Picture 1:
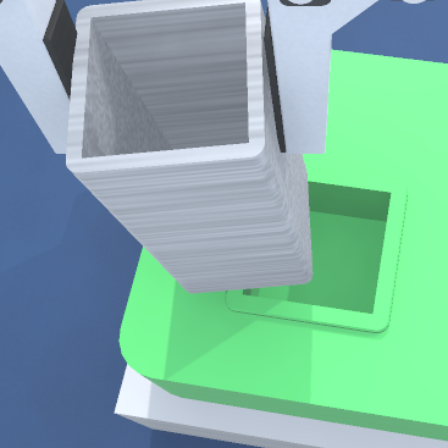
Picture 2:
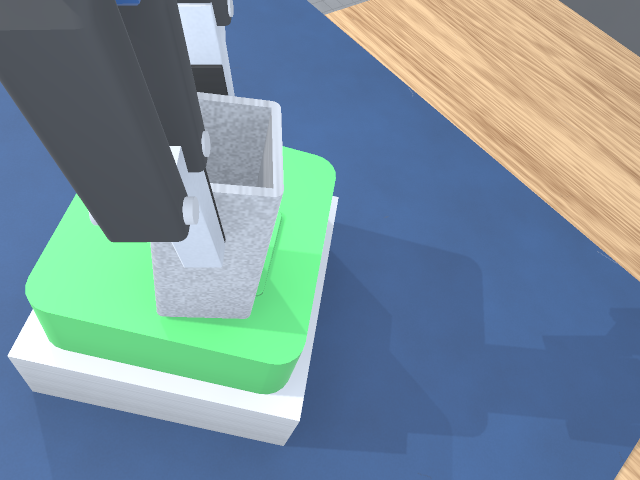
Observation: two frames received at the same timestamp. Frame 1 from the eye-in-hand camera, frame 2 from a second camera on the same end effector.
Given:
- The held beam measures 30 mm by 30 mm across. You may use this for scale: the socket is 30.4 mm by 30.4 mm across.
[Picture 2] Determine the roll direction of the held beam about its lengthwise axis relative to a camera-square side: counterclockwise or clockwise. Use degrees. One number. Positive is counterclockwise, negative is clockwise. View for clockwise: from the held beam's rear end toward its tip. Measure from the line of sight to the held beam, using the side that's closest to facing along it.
1.5
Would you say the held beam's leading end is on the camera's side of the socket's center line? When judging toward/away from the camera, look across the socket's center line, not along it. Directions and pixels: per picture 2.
Yes
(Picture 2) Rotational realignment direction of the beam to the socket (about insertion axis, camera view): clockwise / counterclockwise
clockwise
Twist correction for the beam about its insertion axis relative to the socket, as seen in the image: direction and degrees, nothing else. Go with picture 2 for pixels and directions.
clockwise 13.1°
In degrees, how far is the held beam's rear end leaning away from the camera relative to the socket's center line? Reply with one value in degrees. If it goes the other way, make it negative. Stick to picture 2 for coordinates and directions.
-2.2
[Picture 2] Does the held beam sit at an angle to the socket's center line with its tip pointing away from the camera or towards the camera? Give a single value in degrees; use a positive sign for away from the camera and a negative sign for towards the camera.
2.2
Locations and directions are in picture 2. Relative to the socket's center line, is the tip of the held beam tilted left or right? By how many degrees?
Left, 0.4°
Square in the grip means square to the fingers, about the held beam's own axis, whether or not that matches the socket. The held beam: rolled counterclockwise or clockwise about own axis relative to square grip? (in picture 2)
Counterclockwise
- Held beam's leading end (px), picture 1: (247, 227)
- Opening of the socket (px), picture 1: (318, 242)
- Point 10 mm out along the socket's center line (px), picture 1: (315, 227)
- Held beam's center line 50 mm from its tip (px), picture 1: (194, 130)
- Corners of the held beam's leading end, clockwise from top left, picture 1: (185, 175), (306, 164), (313, 283), (183, 294)
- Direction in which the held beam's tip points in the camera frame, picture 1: [0.06, 0.37, 0.93]
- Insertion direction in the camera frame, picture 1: [0.02, 0.38, 0.93]
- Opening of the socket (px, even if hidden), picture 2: (221, 238)
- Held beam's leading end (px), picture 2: (206, 276)
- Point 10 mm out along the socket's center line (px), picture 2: (223, 221)
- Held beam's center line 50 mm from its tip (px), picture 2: (214, 186)
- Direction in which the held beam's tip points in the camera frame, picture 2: [-0.22, 0.52, 0.82]
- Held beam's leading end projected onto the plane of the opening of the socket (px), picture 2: (206, 277)
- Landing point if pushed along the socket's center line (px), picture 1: (247, 228)
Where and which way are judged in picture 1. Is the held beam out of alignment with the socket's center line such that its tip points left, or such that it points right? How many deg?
Right, 2.3°
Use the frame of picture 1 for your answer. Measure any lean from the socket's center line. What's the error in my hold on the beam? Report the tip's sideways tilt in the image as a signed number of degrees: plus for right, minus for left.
2.3°
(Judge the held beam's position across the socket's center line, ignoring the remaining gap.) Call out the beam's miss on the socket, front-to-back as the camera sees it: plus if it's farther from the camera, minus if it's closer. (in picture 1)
+8.4 mm
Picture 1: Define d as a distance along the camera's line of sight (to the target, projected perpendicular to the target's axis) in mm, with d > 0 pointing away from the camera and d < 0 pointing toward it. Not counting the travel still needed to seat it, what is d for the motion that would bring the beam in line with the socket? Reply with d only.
-8.4
